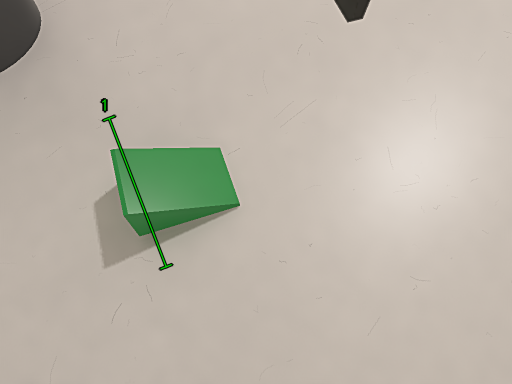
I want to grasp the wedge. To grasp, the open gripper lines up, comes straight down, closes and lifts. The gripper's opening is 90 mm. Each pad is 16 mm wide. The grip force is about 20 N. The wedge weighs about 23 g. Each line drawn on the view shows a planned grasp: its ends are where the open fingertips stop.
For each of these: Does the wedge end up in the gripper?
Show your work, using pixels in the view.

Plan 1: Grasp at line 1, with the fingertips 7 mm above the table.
Open fingertips: [109, 118] and [166, 266]
Way in: clear.
The fingers overlap it by 18 mm from their tips.
Width at the pads: 36 mm
Once gripped, the pads press on it about 5° from head-on.
Weight: about 23 g
Center of mass: [165, 186], 15 mm horizontally from the middle of where it's gripped
The pads can hold that.
Answer: Yes
